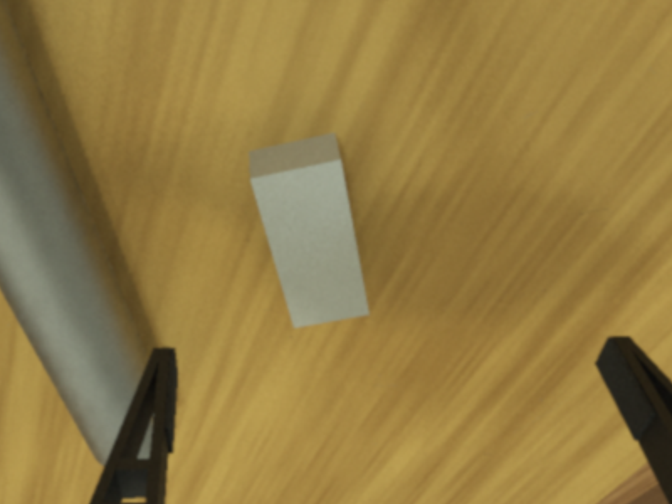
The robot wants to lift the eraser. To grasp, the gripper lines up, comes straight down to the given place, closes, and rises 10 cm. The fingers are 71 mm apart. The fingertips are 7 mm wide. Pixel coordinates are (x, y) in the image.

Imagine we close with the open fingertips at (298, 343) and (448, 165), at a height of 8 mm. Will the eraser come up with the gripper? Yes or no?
No
